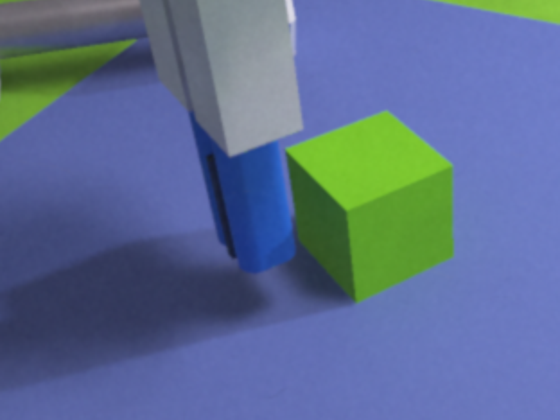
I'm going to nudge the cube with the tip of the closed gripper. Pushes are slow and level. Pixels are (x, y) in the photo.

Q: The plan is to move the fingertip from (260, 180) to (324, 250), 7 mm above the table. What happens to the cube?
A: It slides, and turns counterclockwise by about 45° (seen from above).
